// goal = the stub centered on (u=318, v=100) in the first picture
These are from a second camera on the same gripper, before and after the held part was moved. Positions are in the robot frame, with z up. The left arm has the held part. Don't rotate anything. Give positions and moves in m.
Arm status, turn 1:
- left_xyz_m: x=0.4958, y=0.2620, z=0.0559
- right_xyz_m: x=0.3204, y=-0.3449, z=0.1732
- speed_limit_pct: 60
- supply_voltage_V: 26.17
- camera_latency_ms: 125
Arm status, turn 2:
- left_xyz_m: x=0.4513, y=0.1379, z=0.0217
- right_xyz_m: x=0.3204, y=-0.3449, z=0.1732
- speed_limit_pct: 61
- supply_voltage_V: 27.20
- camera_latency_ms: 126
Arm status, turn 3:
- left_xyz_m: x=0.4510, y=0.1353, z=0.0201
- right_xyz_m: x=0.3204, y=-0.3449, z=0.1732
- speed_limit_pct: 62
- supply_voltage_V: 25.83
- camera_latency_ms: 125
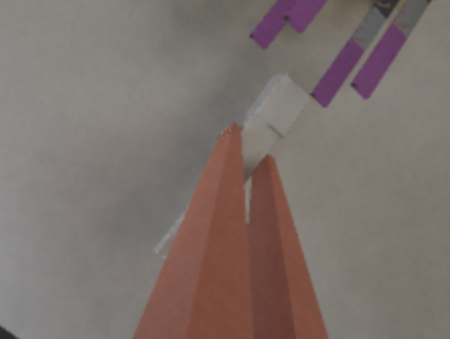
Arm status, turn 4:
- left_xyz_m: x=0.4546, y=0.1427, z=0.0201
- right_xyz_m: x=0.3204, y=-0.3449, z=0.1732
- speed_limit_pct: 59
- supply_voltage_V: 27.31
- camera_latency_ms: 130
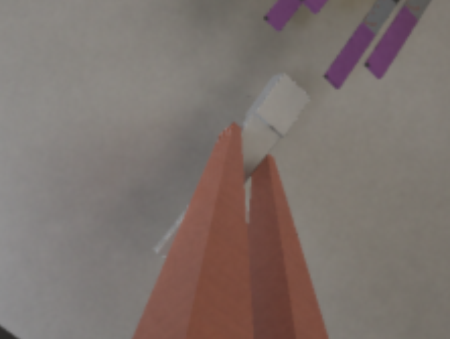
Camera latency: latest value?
130 ms

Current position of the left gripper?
x=0.4546, y=0.1427, z=0.0201
